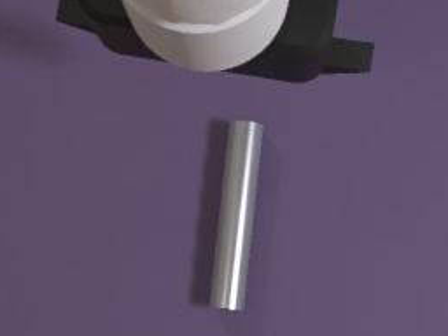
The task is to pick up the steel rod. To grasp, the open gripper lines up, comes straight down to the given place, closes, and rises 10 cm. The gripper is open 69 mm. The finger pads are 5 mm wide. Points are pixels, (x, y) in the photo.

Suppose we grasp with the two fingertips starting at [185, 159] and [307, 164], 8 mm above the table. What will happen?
It's held firmly, and lifts cleanly.
